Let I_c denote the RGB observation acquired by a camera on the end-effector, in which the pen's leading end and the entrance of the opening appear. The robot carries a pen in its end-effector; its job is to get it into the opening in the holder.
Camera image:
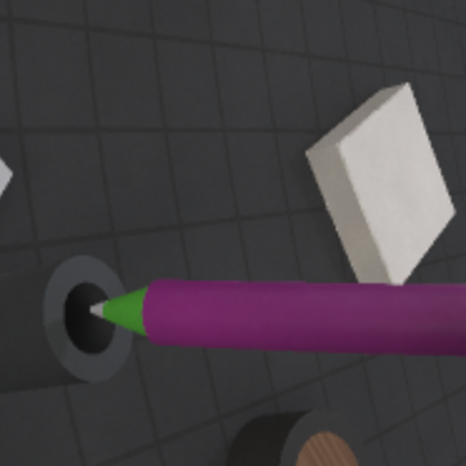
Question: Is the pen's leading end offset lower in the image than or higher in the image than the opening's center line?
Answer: higher

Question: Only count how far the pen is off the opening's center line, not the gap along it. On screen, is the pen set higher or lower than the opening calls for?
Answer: higher

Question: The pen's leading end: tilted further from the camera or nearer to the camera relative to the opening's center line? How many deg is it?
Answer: nearer, 12°

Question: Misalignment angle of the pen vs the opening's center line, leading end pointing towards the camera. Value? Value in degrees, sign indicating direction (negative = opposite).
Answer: +12

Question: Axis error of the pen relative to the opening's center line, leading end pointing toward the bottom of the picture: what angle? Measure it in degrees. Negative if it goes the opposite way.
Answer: -10

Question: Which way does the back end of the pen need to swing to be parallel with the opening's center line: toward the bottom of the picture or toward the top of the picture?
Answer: up
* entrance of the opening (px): x=89, y=318
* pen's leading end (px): x=91, y=309
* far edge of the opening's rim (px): x=114, y=313
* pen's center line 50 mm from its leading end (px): x=435, y=320
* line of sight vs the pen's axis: 55°
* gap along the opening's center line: 1.9 mm
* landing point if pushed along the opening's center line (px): x=82, y=311
